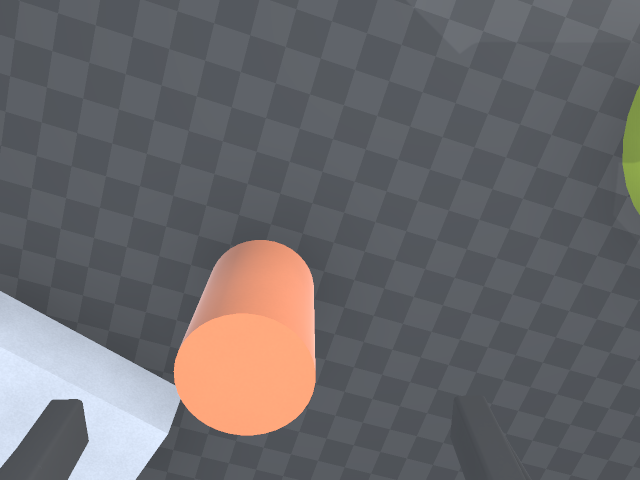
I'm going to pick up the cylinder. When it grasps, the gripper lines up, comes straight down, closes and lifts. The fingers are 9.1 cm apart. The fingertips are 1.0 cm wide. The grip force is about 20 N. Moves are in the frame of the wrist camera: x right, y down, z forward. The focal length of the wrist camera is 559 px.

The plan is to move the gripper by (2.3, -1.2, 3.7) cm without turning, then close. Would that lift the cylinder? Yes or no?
No
